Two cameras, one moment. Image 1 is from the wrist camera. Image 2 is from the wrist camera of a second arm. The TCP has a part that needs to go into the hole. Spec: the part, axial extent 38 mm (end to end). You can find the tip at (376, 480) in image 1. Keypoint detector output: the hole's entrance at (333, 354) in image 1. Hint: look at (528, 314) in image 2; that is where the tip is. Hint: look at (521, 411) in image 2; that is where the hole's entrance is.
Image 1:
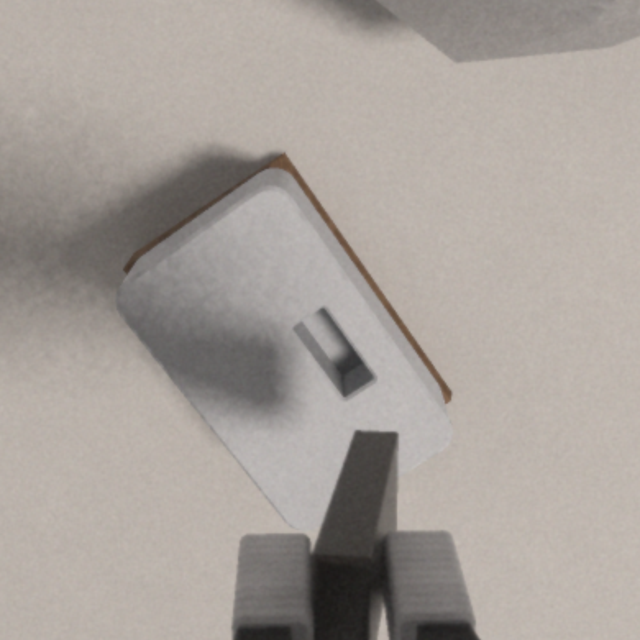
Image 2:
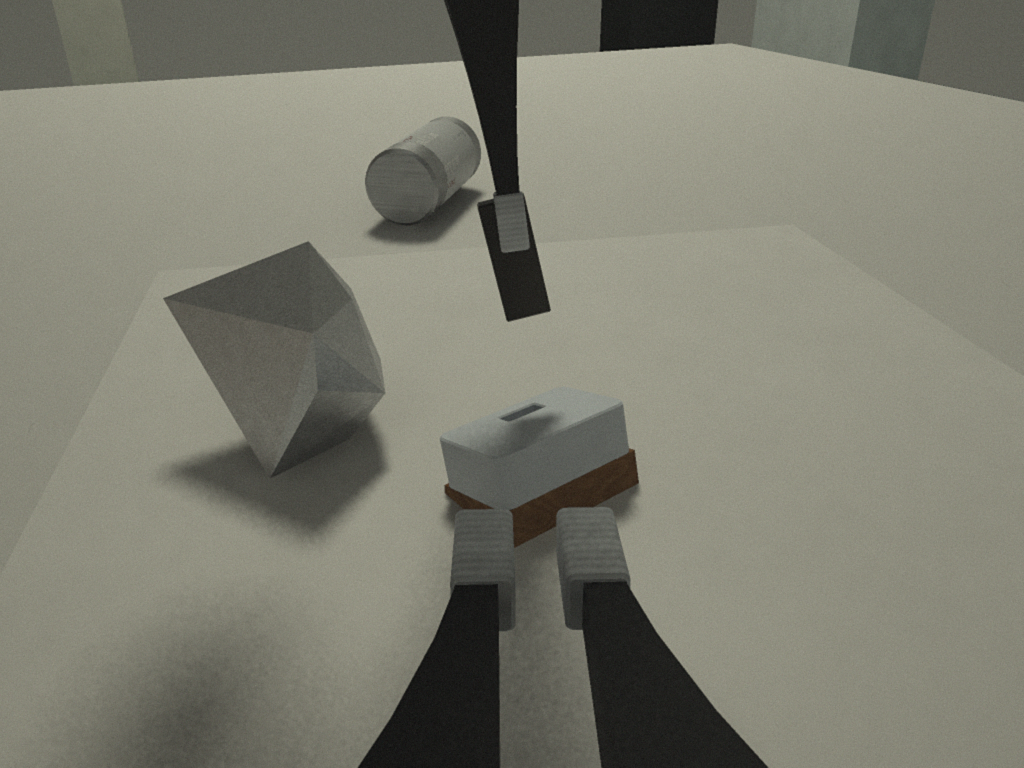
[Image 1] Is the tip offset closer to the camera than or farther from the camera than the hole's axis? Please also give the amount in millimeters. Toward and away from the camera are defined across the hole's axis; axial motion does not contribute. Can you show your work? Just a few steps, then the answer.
Image 1: tip at (376, 480), hole at (333, 354)
Image 2: tip at (528, 314), hole at (521, 411)
Let g be the gap along the axis, d the offset away from image 1's camera, and s the offset to the right in image 1
s ≈ 4.5 mm
In image 1 it looks 17.0 mm out along the axis: 0.33 g + 0.94 d - 0.04 s = 17.0
In image 2 it looks 30.1 mm out along the axis: 0.94 g + 0.03 d + 0.33 s = 30.1
Solving: g = 30.2 mm, d = 7.7 mm
Answer: Farther, 7.7 mm

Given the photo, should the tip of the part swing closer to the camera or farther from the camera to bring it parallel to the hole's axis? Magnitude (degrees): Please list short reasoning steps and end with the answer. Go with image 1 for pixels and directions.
If it were straight, the part would be seen about 27° from end-on
It's seen about 23° from end-on
Its back end leans 27 - 23 = 4° closer to the camera, so its tip points farther from the camera
Answer: Closer, 4 degrees

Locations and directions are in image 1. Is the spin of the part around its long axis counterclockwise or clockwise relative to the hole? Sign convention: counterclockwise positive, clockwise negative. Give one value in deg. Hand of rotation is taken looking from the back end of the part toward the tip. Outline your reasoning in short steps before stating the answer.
Across its tip, its midline runs from (357, 479) to (394, 481)
Matched to the hole, that would run from (360, 489) to (391, 471)
So it's rolled about 34° clockwise
Answer: -34

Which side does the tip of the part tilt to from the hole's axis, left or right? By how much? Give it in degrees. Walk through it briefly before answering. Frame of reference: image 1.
Tip at (376, 480)
30 mm back along its center line: (349, 586)
If it were straight, that would be at (391, 607)
The difference has a component of 40.4 px left
At about 9.49 px/mm, that's 40.4 / 9.49 = 4.3 mm
Its back end leans asin(4.3 / 30) = 8° that way, so its tip points right
Answer: Right, 8 degrees

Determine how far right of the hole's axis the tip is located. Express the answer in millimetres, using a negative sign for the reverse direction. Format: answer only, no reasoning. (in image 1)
4.5

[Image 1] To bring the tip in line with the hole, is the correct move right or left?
Left

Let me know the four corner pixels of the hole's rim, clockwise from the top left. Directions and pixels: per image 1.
(291, 328), (323, 307), (375, 379), (344, 399)

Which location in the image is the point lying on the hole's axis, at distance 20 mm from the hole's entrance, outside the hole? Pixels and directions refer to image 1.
(336, 401)

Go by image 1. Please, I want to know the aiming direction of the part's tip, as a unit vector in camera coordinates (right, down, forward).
[0.15, -0.28, 0.95]

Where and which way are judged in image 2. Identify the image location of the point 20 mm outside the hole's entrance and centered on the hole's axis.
(511, 352)

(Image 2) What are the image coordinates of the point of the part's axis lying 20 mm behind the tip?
(513, 255)

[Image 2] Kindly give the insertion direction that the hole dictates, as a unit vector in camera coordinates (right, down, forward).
[0.16, 0.94, 0.30]

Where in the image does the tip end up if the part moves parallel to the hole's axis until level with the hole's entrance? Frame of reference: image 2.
(542, 403)

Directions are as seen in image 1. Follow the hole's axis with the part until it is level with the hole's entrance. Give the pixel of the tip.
(366, 396)
